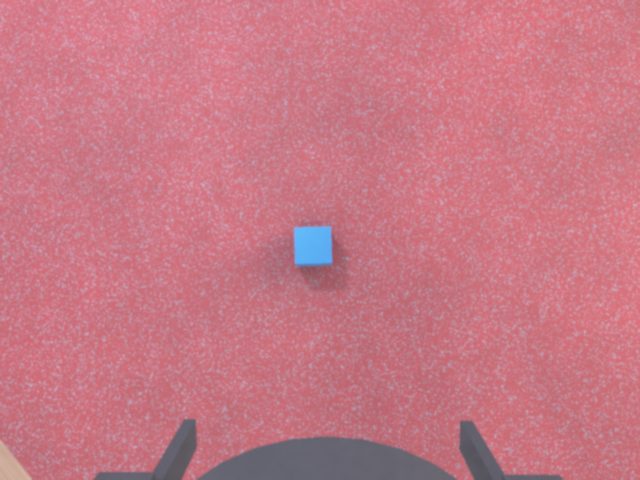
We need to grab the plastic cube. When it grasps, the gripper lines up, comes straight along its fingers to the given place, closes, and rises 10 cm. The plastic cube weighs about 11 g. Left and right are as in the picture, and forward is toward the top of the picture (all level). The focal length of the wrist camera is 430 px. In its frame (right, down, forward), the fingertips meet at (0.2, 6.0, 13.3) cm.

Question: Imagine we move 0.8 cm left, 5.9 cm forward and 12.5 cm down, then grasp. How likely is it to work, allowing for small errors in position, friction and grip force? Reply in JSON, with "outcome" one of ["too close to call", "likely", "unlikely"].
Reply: {"outcome": "unlikely"}

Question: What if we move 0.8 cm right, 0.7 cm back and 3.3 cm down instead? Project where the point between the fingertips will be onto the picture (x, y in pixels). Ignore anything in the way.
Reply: (347, 424)

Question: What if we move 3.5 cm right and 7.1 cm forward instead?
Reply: (434, 207)

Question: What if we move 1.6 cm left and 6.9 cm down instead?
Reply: (292, 385)

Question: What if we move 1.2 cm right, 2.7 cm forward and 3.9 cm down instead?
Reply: (357, 332)

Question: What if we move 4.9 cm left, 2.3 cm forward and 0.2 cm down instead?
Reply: (174, 355)

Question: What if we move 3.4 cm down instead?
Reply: (327, 404)

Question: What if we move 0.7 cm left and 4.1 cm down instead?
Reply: (309, 399)
